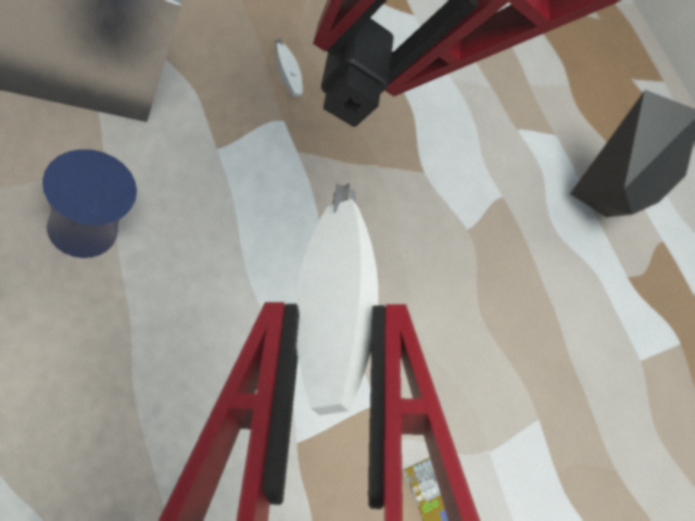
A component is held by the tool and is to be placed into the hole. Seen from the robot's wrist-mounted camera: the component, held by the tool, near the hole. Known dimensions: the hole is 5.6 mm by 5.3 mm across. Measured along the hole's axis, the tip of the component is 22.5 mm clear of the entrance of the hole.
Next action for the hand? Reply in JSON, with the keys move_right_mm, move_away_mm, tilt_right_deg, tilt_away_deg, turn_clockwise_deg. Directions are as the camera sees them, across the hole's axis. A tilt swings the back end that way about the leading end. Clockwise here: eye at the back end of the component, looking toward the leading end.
{"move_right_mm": -1.5, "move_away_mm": -1.6, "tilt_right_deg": -4, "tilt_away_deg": 6, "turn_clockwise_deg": -28}
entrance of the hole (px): (350, 106)
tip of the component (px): (344, 189)
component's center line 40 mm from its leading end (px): (333, 360)
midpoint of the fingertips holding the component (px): (336, 313)
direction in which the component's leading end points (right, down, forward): [0.05, -0.80, 0.59]
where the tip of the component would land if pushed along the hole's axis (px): (356, 112)
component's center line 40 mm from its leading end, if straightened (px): (315, 368)
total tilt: 7°
